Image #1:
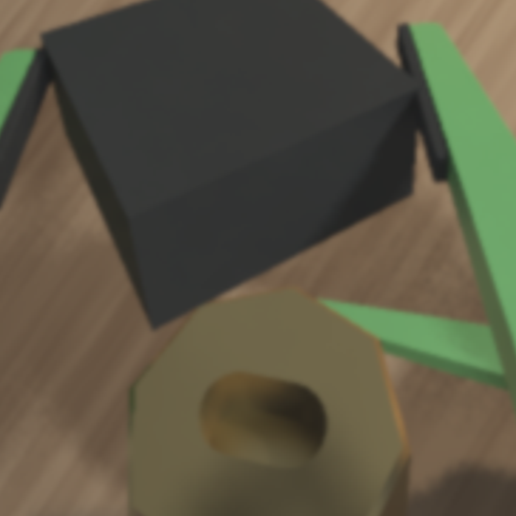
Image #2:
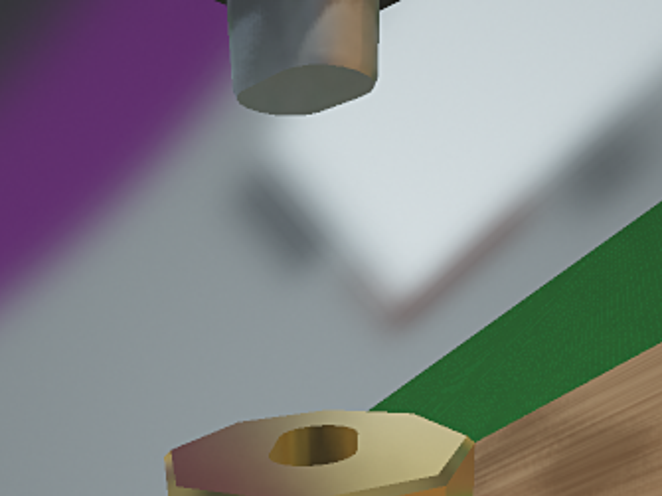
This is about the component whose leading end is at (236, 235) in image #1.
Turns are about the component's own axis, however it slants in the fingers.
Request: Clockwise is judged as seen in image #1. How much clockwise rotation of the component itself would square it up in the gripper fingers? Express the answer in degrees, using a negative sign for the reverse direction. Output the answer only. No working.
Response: +28

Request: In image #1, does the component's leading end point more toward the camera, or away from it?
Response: Away
